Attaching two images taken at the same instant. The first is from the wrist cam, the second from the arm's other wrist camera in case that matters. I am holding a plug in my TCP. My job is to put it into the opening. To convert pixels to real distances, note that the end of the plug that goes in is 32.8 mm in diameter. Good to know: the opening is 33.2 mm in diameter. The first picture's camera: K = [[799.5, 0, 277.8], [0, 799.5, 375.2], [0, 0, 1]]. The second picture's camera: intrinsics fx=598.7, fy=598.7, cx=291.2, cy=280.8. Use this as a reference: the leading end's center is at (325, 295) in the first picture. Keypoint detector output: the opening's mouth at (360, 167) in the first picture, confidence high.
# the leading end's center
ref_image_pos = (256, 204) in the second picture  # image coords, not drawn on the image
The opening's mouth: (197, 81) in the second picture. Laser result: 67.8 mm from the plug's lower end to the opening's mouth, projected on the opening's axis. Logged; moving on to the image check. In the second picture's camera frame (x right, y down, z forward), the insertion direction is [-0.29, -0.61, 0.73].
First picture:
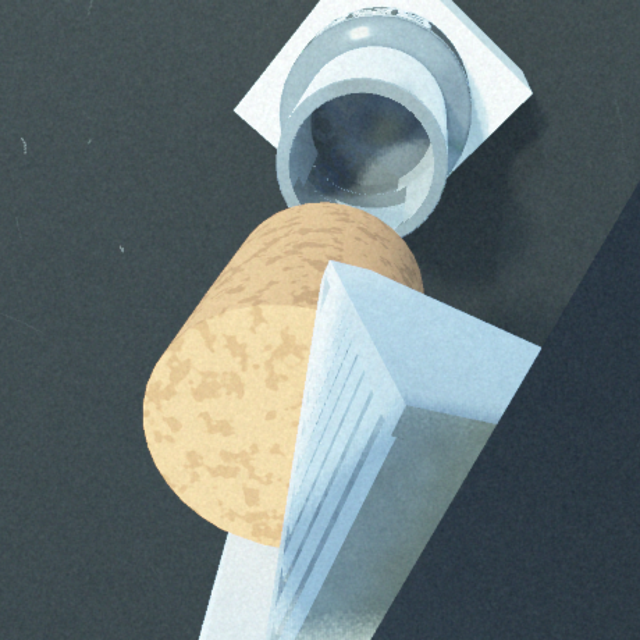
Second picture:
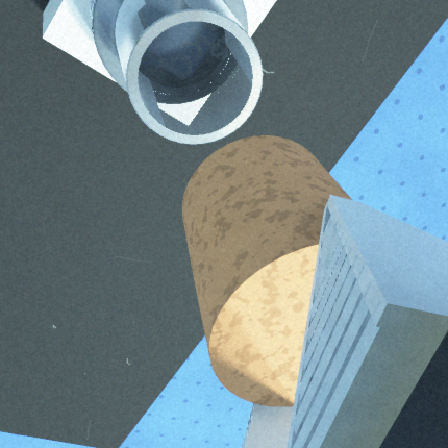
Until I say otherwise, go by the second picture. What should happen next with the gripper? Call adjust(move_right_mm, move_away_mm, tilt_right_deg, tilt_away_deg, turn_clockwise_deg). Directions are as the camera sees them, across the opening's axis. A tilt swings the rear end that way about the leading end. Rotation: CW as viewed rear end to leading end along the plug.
adjust(-0.1, -0.1, 0, 0, 0)
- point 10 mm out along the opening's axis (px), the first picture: (356, 181)
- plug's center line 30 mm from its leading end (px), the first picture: (297, 398)
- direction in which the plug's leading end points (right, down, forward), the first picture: [0.17, -0.52, 0.84]
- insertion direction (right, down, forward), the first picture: [0.17, -0.52, 0.84]
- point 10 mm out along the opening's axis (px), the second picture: (203, 95)
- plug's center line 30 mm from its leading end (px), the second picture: (301, 297)
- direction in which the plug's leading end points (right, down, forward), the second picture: [-0.29, -0.61, 0.73]
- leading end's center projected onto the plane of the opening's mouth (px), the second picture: (197, 81)
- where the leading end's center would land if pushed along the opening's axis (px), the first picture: (359, 167)
